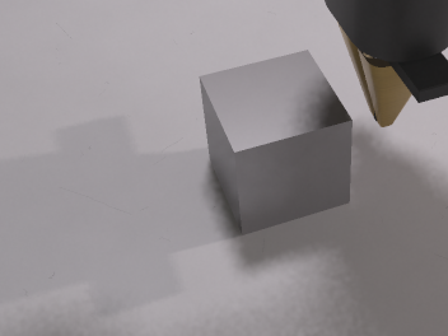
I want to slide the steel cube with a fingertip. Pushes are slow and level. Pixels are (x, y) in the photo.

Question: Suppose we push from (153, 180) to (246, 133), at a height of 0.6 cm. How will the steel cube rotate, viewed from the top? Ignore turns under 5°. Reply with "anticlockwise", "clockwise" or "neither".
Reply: clockwise
